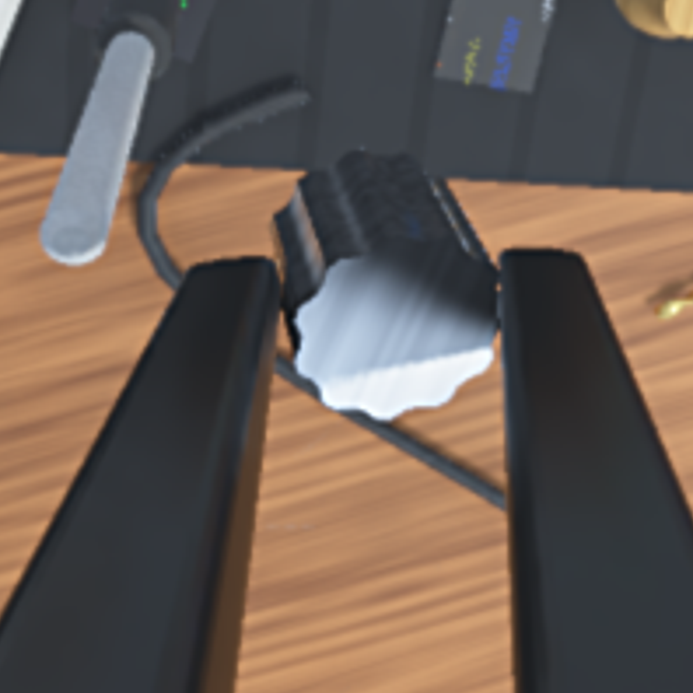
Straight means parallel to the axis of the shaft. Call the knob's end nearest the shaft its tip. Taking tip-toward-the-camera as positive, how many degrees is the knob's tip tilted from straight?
3 degrees
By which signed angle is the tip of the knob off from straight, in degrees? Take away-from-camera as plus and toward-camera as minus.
-3°
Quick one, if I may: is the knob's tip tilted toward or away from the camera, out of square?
Toward
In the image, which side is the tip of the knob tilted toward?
Left
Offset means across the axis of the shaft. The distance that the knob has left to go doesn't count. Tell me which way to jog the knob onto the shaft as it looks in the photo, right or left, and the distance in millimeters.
Left, 26 millimeters
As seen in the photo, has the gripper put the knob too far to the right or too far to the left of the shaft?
It has put it too far to the right.
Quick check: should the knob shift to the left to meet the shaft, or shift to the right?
It should shift to the left.
